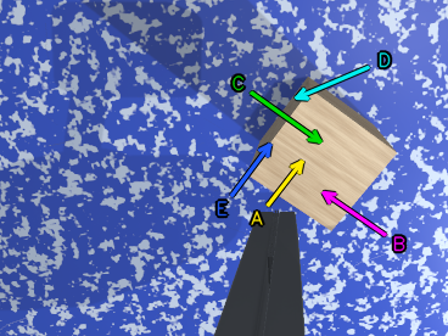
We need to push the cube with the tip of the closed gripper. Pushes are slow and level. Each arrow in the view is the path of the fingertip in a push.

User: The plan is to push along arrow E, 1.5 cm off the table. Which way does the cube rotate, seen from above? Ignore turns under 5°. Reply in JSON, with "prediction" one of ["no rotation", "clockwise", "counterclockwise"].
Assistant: {"prediction": "clockwise"}

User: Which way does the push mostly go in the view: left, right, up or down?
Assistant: up
